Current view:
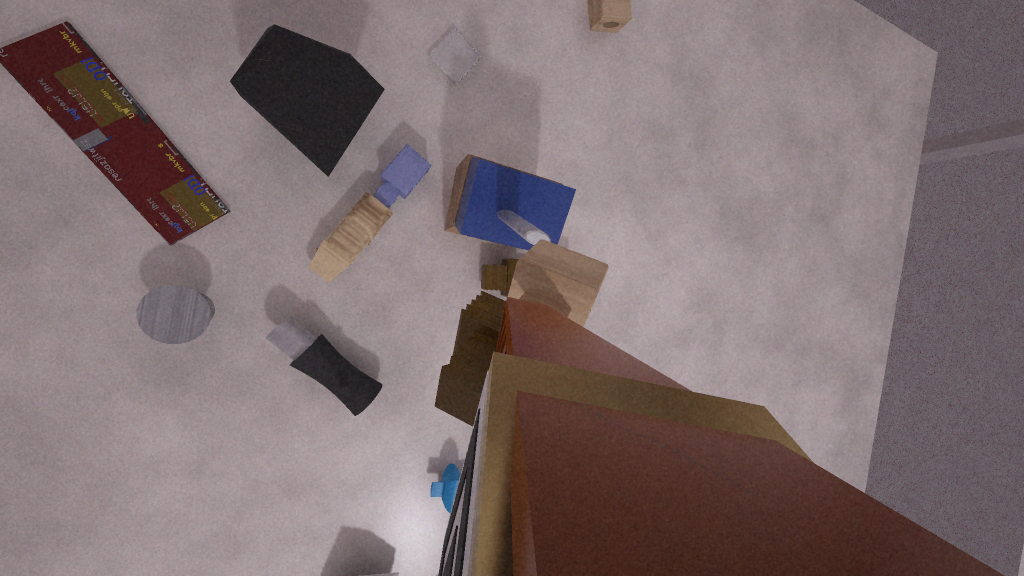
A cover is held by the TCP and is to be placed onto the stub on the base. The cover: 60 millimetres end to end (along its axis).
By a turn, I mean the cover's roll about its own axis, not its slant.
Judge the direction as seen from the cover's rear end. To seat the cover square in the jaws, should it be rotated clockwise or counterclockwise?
Counterclockwise
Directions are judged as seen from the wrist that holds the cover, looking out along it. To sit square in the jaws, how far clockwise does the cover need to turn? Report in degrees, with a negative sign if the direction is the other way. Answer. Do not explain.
-2
